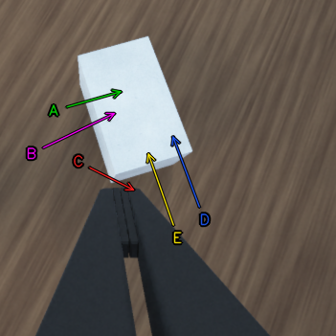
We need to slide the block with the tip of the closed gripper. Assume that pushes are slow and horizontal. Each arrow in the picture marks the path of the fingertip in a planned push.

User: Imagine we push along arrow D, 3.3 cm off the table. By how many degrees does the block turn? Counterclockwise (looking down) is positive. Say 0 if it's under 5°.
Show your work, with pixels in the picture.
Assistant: The push goes from (199, 207) to (173, 136).
In the picture, it goes mostly up.
The center of mass is at (128, 113).
The push's line passes right of the center of mass.
Pushing up, right of the center of mass, turns it counterclockwise.
Answer: 8
